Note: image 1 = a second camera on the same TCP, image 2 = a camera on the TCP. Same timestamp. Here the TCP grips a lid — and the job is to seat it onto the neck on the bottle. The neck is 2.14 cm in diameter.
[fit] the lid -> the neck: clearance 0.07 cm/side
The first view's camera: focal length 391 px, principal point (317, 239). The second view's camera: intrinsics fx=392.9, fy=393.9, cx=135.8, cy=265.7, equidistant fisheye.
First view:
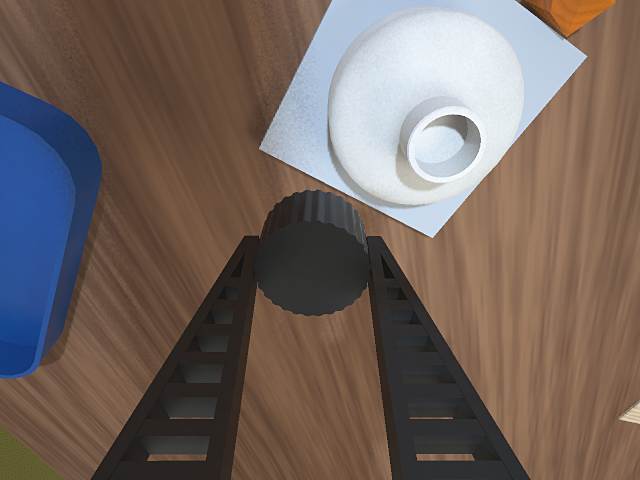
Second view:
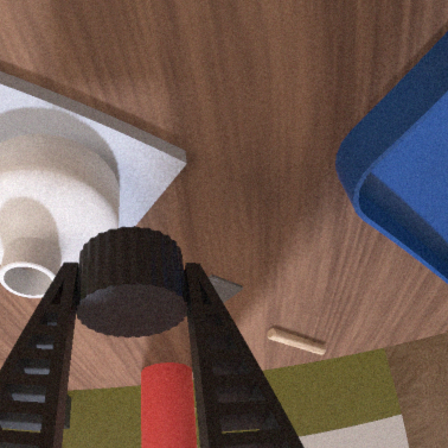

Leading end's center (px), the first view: (314, 236)
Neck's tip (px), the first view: (447, 147)
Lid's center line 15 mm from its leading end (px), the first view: (312, 267)
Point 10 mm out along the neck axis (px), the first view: (458, 161)
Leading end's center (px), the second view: (130, 260)
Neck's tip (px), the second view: (28, 281)
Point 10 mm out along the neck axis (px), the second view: (23, 306)
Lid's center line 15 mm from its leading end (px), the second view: (131, 307)
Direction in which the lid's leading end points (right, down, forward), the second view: [-0.03, -0.82, 0.58]
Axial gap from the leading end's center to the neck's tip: 8 mm
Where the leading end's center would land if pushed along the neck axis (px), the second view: (130, 237)
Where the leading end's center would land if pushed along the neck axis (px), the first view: (314, 221)

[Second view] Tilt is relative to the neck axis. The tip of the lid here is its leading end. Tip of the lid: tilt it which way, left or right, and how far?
2° to the right

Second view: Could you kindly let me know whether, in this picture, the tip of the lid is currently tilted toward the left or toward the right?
The tip is tilted toward the left.

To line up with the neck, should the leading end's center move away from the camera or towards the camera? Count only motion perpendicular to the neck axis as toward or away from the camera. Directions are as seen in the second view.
Away

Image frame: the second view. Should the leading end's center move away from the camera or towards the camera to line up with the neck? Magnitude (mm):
Away, 29 mm

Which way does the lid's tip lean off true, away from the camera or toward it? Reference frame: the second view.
Toward

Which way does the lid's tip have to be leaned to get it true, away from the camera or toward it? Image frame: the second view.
Away

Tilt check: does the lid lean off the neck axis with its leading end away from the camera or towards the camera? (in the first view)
Away

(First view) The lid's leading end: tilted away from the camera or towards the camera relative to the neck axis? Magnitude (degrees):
Away, 2°

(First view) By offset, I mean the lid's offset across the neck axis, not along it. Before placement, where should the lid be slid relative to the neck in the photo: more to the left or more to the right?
It should be slid more to the right.

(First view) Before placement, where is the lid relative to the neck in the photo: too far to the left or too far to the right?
It's too far to the left.
